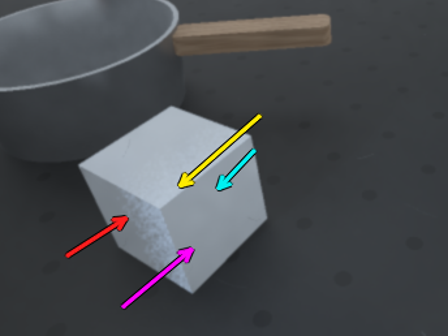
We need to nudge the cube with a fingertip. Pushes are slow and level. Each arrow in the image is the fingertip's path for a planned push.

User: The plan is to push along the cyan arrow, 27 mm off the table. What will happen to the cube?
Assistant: It slides, and turns clockwise by about 25° (seen from above).
